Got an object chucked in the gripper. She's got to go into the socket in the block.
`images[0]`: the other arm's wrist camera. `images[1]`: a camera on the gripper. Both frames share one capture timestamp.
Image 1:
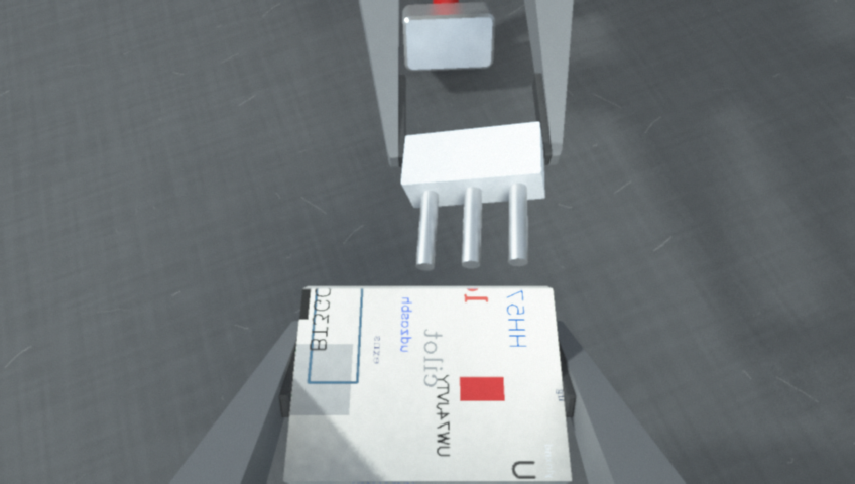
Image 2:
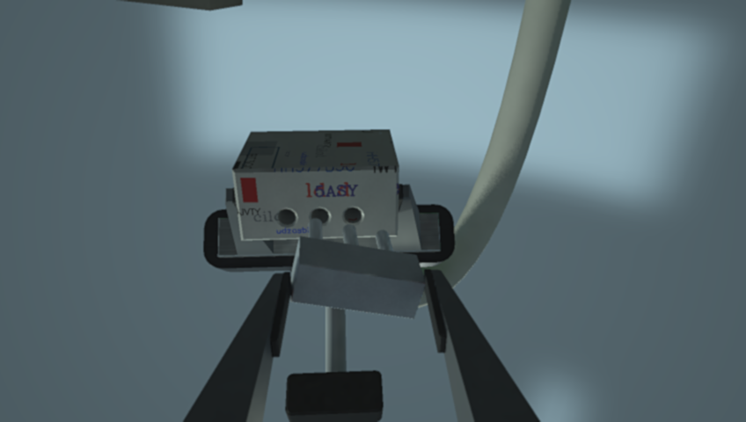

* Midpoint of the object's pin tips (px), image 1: [470, 264]
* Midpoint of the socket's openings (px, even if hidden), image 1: [429, 299]
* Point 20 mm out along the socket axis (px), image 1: [429, 228]
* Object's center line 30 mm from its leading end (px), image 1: [474, 166]
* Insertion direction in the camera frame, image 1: [0.00, 0.89, -0.45]
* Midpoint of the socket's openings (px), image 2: [319, 217]
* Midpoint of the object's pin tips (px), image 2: [349, 230]
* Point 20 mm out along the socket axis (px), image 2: [317, 244]
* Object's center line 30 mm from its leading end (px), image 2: [356, 277]
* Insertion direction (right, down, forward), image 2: [-0.05, -0.45, 0.89]
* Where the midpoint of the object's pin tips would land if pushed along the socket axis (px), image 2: [348, 218]
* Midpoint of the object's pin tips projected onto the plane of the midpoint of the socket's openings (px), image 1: [472, 298]

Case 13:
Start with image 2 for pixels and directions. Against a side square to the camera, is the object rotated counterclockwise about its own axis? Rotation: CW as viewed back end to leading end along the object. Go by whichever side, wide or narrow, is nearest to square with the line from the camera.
No

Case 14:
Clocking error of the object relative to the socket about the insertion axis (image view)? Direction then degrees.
CW 14 deg

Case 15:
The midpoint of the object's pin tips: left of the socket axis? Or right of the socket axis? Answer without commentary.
Right

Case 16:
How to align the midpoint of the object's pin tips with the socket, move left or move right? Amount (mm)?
Left, 10.5 mm

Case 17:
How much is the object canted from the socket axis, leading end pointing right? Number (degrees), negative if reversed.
-4

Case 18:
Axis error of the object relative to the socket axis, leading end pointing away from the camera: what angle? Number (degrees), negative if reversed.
1

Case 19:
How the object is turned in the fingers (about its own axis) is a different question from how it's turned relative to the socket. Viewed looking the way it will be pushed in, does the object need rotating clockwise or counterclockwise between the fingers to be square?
counterclockwise
